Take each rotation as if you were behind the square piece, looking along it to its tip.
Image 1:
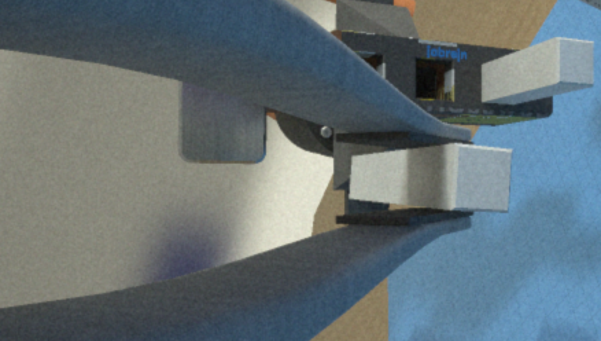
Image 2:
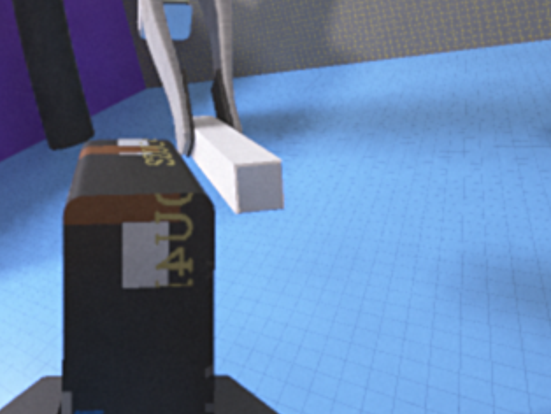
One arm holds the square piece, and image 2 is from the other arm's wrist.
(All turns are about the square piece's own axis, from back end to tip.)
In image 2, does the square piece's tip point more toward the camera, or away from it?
toward
